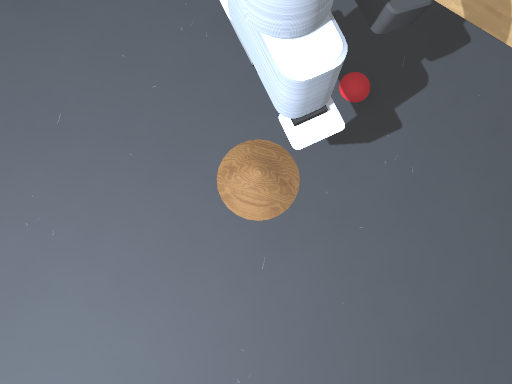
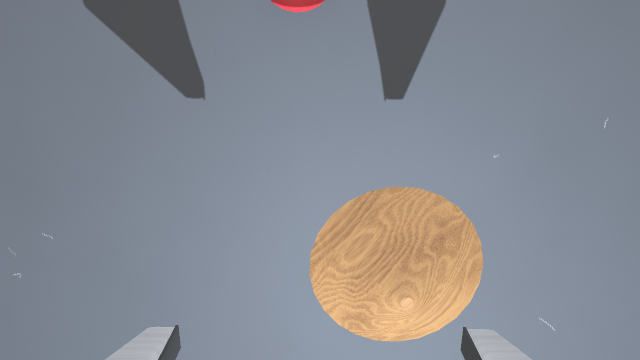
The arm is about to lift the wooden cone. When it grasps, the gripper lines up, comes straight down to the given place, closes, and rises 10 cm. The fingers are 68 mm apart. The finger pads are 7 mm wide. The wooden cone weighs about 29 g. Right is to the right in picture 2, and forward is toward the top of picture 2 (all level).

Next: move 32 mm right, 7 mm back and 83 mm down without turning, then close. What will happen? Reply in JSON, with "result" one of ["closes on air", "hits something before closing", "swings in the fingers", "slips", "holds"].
{"result": "slips"}

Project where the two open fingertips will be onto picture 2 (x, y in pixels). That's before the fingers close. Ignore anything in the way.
(316, 227) and (477, 228)

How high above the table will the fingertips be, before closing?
7 mm
